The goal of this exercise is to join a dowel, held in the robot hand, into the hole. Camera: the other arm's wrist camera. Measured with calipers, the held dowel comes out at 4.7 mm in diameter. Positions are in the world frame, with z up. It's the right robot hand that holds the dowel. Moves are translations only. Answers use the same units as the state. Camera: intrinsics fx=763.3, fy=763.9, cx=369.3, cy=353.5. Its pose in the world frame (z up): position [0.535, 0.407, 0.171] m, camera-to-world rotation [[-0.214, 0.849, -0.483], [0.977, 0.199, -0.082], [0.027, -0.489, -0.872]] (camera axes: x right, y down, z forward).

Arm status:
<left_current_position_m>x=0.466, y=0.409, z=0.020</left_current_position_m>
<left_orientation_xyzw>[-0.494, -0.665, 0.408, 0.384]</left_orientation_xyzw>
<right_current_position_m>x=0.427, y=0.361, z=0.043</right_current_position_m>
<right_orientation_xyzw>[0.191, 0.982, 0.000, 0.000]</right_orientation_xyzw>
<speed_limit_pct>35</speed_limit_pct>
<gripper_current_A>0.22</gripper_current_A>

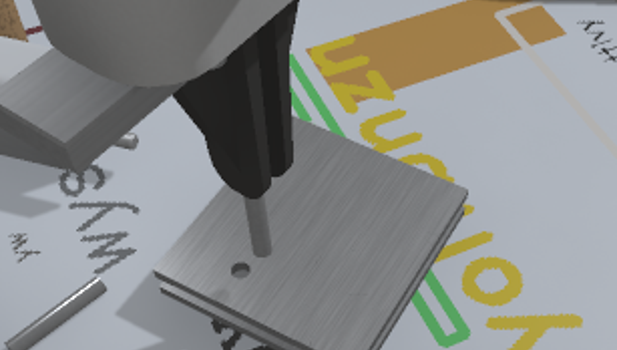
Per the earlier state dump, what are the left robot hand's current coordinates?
x=0.466, y=0.409, z=0.020

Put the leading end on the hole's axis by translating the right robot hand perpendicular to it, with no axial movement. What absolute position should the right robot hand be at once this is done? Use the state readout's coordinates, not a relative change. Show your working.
Now at x=0.427, y=0.361, z=0.043
Move by x=0.000, y=-0.007, z=0.000
x: 0.427 + 0.000 = 0.427
y: 0.361 - 0.007 = 0.354
z: 0.043 + 0.000 = 0.043
So: x=0.427, y=0.354, z=0.043
